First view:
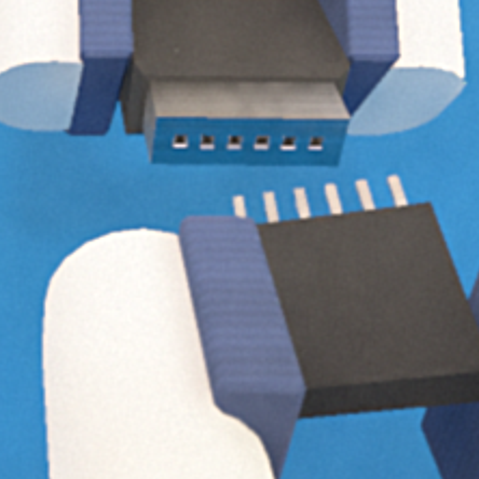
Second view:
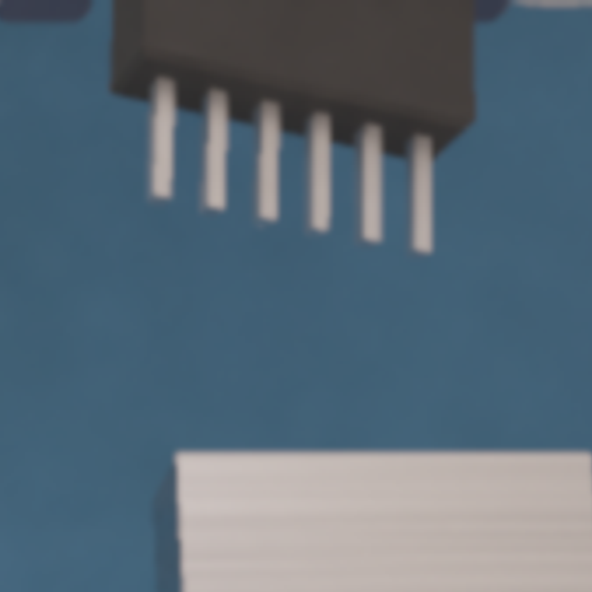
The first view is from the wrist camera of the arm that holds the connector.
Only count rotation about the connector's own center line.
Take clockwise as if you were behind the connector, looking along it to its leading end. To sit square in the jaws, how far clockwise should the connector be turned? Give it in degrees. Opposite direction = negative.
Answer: 13
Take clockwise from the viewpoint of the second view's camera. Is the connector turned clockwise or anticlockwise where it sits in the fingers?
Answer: clockwise
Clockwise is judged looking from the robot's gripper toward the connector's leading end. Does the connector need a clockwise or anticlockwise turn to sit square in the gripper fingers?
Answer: clockwise
